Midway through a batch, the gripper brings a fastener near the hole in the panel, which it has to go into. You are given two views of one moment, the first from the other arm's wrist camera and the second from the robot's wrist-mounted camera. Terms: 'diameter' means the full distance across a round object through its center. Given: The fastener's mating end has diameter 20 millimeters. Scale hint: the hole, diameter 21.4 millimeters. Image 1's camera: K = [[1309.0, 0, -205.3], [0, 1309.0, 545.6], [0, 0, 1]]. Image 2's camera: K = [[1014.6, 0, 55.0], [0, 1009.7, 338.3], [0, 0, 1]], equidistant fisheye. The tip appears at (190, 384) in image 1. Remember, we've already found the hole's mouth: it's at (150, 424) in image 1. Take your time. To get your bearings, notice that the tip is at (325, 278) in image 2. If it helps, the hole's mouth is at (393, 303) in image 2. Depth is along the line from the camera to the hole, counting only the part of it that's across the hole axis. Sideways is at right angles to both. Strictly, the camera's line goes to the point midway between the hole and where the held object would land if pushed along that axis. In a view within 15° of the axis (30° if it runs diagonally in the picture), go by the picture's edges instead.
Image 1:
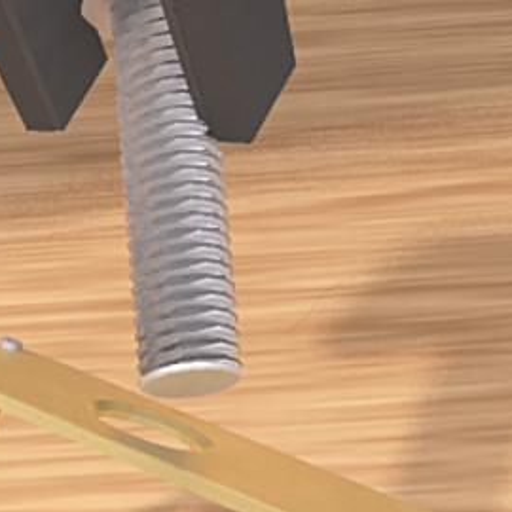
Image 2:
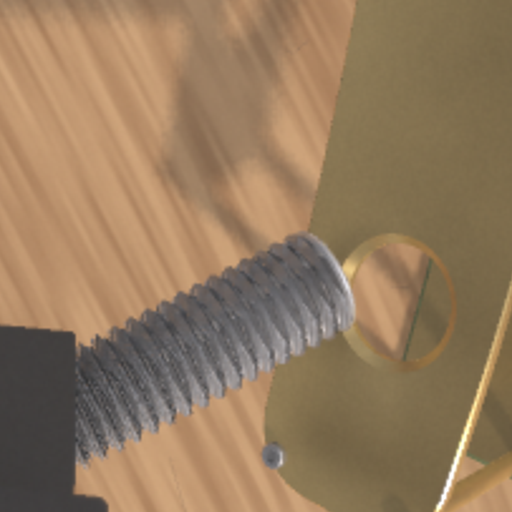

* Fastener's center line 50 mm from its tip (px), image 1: (170, 145)
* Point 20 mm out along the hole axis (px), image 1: (189, 325)
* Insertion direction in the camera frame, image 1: [-0.26, 0.88, 0.39]
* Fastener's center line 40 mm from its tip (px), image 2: (126, 383)
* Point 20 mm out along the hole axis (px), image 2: (333, 316)
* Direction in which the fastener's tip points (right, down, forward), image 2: [0.89, -0.45, 0.11]
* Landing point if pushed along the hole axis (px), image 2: (349, 275)
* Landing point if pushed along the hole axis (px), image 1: (175, 421)

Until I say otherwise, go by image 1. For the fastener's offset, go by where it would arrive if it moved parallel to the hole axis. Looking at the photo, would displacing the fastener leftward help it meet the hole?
Yes

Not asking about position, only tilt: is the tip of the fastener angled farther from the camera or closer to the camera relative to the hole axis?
Closer

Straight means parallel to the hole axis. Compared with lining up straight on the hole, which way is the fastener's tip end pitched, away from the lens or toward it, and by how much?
Toward the lens, 30°

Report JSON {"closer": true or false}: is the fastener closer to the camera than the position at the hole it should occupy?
{"closer": false}

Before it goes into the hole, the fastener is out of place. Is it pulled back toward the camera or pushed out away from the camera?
Pushed out

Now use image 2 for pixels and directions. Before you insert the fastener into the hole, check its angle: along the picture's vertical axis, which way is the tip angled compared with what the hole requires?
Up
